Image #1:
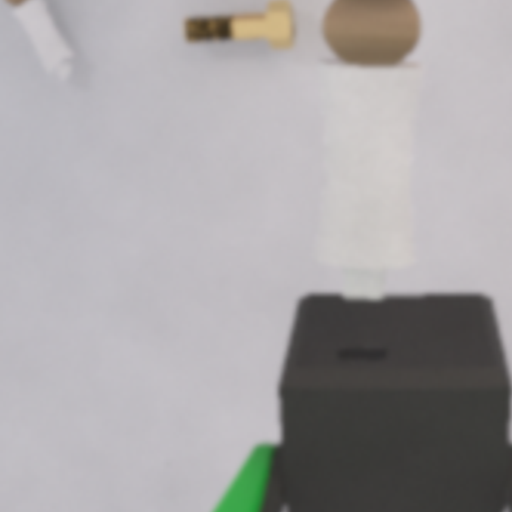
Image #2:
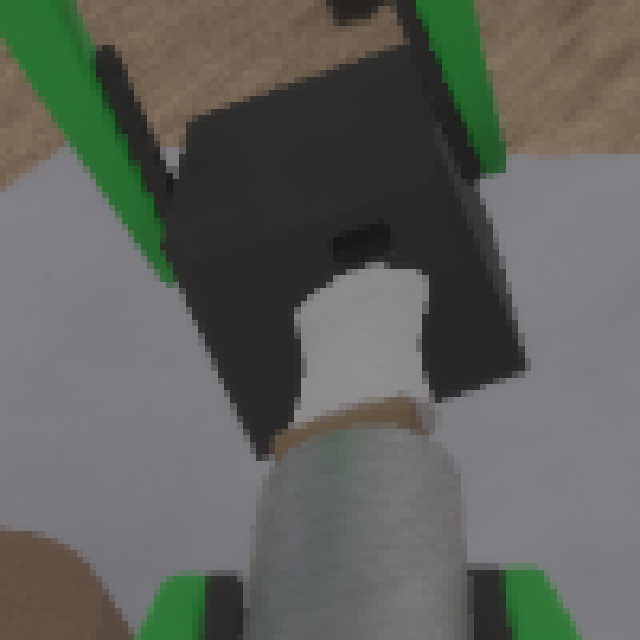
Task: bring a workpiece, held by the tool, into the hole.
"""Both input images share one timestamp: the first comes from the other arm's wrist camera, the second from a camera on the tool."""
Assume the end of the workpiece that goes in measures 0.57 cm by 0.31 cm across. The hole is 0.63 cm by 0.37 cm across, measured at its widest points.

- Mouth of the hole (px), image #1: [362, 352]

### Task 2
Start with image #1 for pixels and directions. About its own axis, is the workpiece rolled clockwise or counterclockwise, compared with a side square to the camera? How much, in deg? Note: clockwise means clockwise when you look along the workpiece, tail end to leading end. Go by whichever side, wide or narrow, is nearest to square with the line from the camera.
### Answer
Hard to tell from this view: probably between 28° clockwise and 7° counterclockwise. I'd look again from closer, or from another side.
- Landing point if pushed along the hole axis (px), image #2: [360, 247]
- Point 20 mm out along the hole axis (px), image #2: [368, 323]
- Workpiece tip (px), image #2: [362, 281]
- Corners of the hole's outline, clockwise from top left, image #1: [339, 346], [385, 346], [384, 359], [338, 358]
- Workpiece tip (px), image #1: [363, 293]
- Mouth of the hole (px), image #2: [363, 245]

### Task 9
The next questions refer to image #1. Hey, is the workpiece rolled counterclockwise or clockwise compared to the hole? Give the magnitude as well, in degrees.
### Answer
Hard to tell from this view: somewhere between 25° clockwise and 5° counterclockwise. I'd look again from closer, or from another side.
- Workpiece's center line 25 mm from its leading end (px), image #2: [360, 398]
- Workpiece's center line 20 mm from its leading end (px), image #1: [368, 152]
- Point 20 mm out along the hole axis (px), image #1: [360, 220]
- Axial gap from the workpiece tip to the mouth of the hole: 9.2 mm
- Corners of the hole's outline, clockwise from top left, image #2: [327, 240], [385, 219], [398, 250], [340, 270]
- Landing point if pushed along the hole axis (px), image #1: [364, 352]
